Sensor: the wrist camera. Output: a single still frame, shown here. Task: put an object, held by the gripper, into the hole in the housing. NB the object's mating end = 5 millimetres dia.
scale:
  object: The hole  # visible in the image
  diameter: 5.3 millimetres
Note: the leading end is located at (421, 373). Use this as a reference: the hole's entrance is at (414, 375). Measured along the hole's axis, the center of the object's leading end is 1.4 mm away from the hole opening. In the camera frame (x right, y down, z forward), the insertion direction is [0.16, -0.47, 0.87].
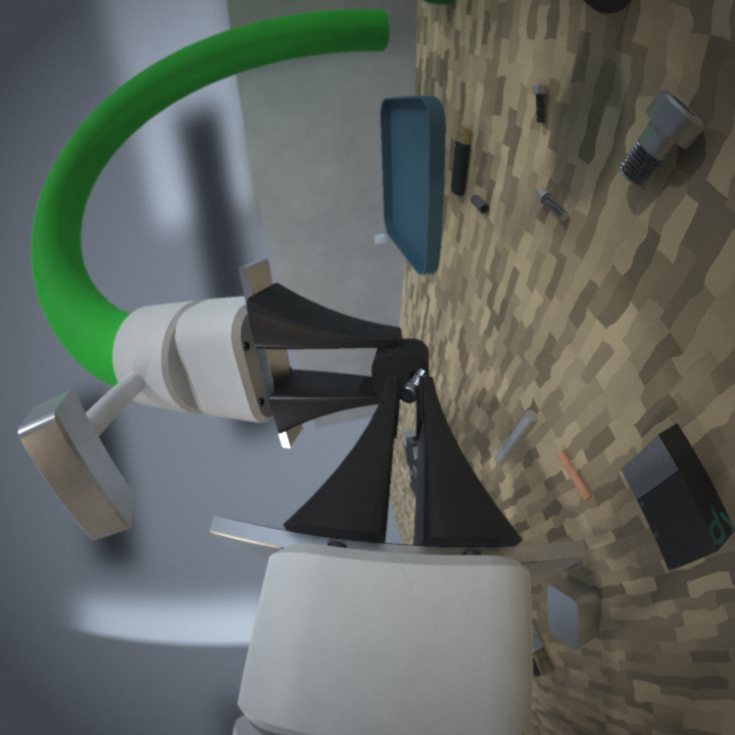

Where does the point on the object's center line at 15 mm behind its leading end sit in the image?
(411, 389)
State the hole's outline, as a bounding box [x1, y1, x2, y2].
[409, 370, 420, 380]
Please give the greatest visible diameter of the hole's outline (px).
11
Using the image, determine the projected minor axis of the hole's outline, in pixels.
10
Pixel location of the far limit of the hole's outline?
(414, 380)
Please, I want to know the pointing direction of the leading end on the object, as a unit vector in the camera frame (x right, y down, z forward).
[0.40, -0.42, 0.81]
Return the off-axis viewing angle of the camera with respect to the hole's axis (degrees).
29
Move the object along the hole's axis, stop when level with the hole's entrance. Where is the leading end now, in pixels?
(421, 372)
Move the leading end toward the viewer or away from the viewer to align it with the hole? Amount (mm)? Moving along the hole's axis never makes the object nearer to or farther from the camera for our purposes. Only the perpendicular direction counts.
2.1 mm away
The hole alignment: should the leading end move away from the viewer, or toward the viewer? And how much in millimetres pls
2.1 mm away
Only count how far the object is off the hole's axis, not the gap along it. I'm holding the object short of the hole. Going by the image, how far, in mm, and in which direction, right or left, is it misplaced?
2.9 mm, right
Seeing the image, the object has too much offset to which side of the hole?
The right
